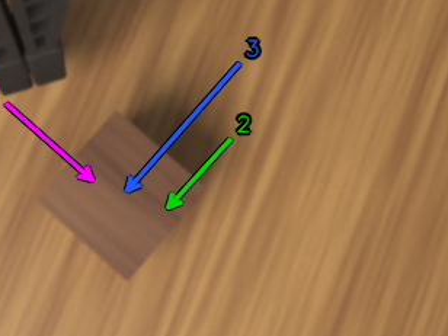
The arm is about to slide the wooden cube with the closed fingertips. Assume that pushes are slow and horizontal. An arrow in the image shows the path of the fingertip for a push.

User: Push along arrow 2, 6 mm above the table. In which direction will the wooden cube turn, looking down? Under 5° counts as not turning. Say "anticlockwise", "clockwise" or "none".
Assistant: clockwise
